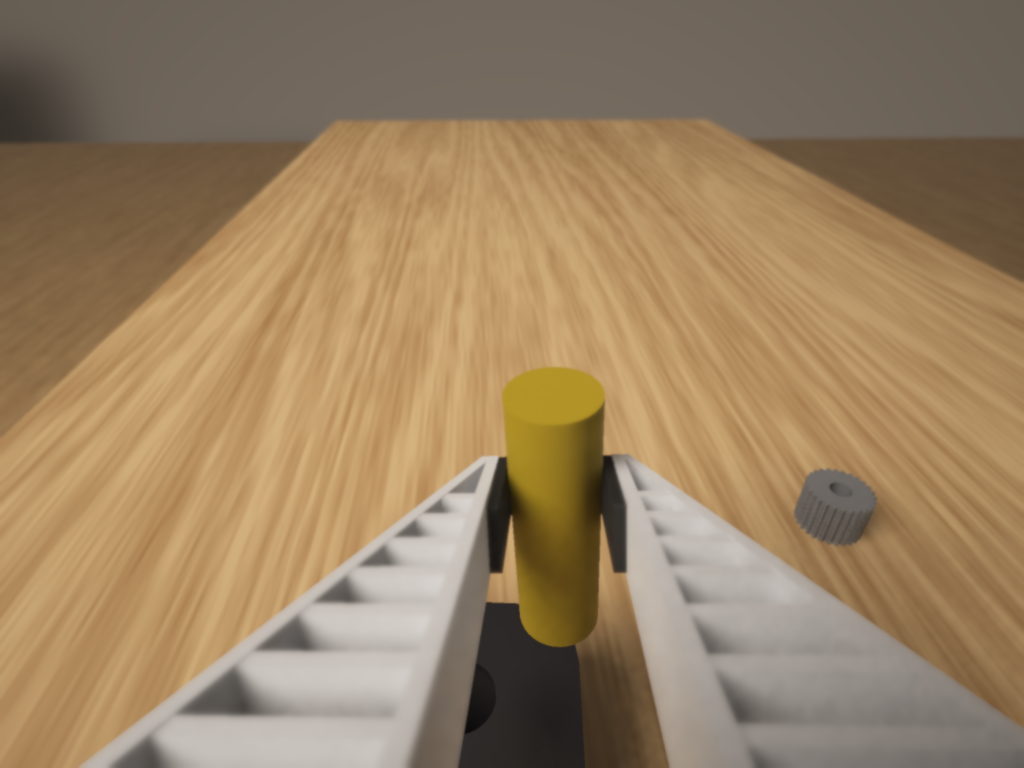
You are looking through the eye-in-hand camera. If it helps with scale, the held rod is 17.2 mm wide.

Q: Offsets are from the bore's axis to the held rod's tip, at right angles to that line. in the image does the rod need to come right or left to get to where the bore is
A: left
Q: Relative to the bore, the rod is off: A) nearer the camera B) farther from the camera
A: B
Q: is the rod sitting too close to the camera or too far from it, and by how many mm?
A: too far from the camera, 6.4 mm
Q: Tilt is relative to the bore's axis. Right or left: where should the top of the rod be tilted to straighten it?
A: right
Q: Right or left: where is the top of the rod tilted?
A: left
